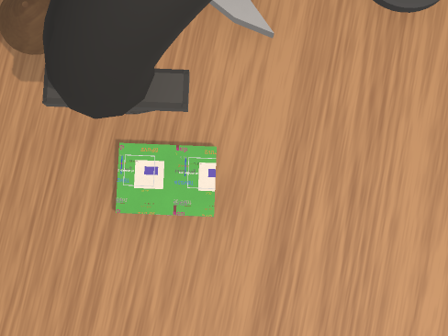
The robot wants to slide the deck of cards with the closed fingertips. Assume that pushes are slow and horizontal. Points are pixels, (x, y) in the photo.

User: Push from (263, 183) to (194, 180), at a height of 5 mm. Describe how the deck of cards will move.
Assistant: It slides along with almost no turn.
